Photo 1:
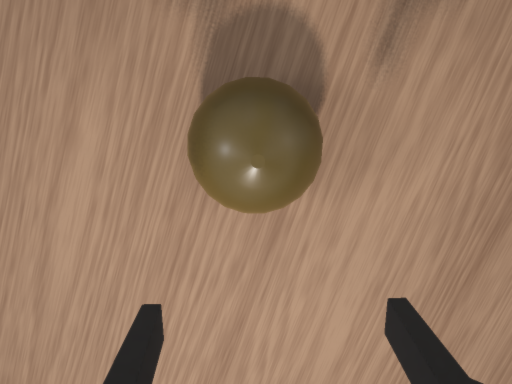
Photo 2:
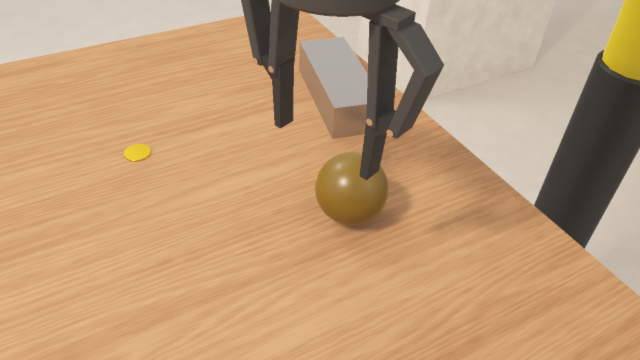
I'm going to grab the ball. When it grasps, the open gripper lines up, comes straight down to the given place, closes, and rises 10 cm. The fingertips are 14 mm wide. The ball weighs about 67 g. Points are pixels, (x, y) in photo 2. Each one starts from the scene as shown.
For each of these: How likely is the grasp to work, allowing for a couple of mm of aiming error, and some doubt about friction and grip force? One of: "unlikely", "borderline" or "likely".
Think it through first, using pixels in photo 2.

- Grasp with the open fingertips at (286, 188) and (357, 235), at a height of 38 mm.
Way in: clear.
Between the pads: nothing. They close 7 mm to the side of it.
Answer: unlikely

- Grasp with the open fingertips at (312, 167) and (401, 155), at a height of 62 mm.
Way in: clear.
Between the pads: nothing. They close 2 mm short of it.
Answer: unlikely

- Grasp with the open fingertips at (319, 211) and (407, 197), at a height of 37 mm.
Way in: clear.
The fingers overlap it by 15 mm from their tips.
They meet a corner or a slope.
That's too steep for friction to hold.
Answer: unlikely

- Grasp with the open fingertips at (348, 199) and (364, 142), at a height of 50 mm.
Way in: clear.
The fingers overlap it by 10 mm from their tips.
They meet a corner or a slope.
That's too steep for friction to hold.
Answer: unlikely

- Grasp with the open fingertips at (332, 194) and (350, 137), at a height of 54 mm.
Way in: clear.
The fingers overlap it by 6 mm from their tips.
They meet a corner or a slope.
That's too steep for friction to hold.
Answer: unlikely

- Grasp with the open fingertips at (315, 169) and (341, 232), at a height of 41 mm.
Way in: a finger hits the ball at (322, 166).
Answer: unlikely

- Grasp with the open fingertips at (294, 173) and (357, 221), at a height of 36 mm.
Way in: clear.
The fingers overlap it by 15 mm from their tips.
They only catch its edge, so the first finger pushes it aside.
Answer: unlikely
